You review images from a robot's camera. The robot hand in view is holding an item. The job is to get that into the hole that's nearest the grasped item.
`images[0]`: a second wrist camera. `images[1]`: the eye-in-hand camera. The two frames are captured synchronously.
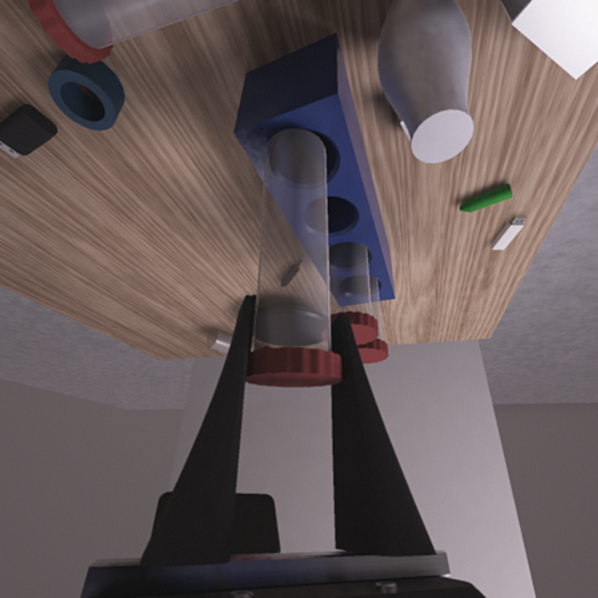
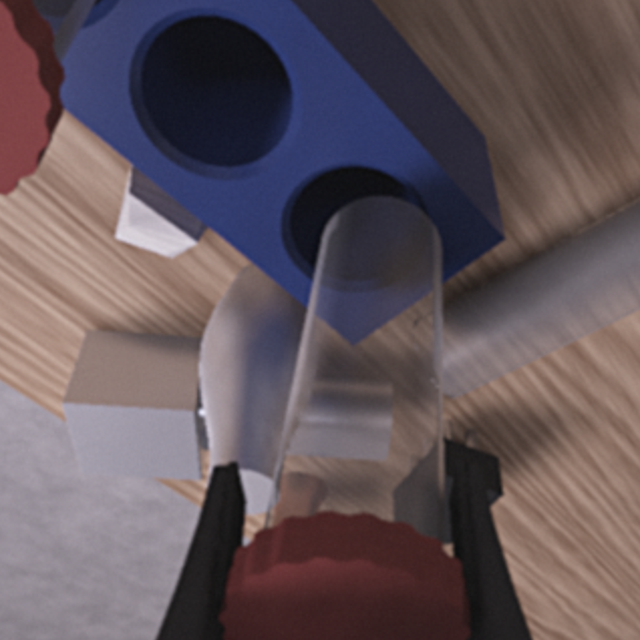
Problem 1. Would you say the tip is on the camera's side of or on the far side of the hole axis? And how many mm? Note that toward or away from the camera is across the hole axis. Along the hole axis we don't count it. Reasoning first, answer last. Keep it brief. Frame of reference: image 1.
Image 1: tip at [295, 153], hole at [304, 162]
Image 2: tip at [381, 251], hole at [355, 232]
Let g be the gap along the axis, d the offset away from image 1's camera, and s the offset to the right in image 1
s ≈ -4.5 mm
In image 1 it looks -3.7 mm out along the axis: 0.62 g + 0.78 d + 0.02 s = -3.7
In image 2 it looks 4.3 mm out along the axis: 0.55 g - 0.79 d + 0.27 s = 4.3
Solving: g = 1.6 mm, d = -5.9 mm
Answer: 5.9 mm to the camera's side
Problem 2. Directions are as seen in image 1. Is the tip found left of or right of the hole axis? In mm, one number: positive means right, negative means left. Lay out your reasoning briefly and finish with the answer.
Tip at [295, 153], hole at [304, 162]
Gap along the axis ≈ 1.6 mm
Pushed straight in, it lands at [295, 151]
Its miss has a component of 9.4 px left
Scale that way ≈ 2.08 px/mm
Offset = 9.4 / 2.08 = 4.5 mm
Answer: -4.5
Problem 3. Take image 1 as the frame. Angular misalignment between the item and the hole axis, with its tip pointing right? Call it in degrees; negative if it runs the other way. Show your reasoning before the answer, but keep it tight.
Tip at [295, 153]
50 mm back along its center line: [294, 244]
If it were straight, that would be at [289, 237]
The difference has a component of 4.6 px right
At about 2.45 px/mm, that's 4.6 / 2.45 = 1.9 mm
Its tail end leans asin(1.9 / 50) = 2° that way, so its tip points left
Answer: -2
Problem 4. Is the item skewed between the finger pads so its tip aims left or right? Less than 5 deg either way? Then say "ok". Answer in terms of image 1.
ok
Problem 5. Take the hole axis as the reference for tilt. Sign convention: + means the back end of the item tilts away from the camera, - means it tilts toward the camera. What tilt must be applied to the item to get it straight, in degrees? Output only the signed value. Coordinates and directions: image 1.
-6
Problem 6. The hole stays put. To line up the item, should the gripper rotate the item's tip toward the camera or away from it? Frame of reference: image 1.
Rotate the tip 6° away from the camera.
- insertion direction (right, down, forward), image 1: [0.04, -0.89, 0.45]
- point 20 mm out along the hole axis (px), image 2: [355, 285]
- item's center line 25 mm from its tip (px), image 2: [375, 311]
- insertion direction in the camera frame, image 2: [0.00, -0.77, 0.63]
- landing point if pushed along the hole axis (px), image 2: [381, 247]
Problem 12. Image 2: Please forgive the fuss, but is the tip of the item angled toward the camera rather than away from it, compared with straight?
No
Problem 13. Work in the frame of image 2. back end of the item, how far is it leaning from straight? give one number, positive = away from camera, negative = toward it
-5°
